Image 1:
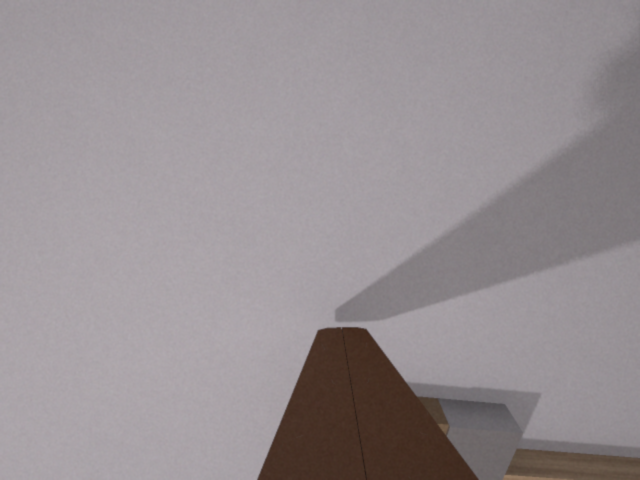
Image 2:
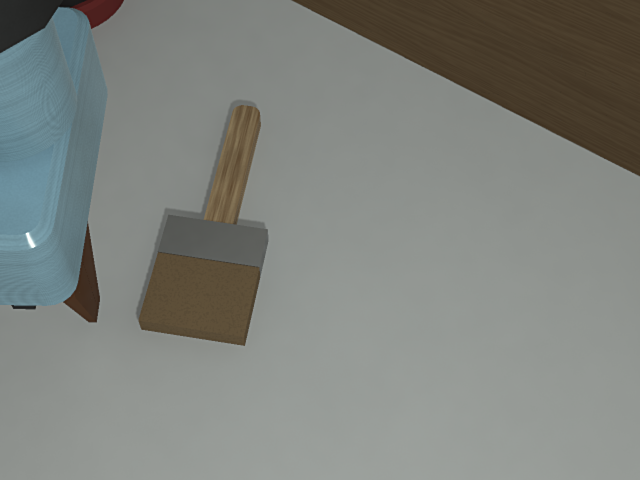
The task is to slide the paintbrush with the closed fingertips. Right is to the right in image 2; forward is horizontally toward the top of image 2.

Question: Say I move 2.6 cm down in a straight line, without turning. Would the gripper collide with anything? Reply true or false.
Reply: true
